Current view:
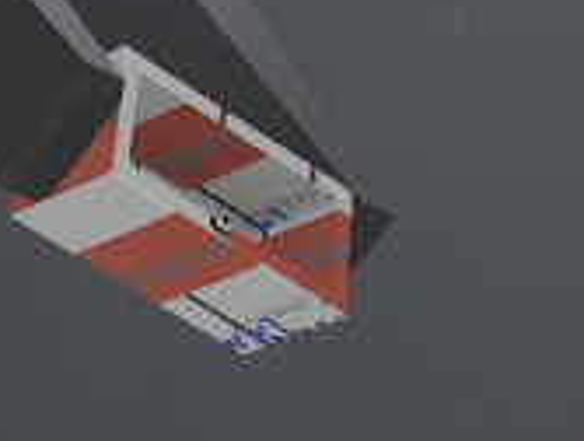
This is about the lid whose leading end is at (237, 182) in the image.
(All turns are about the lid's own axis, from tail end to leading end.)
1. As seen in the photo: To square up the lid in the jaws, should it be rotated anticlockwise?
yes
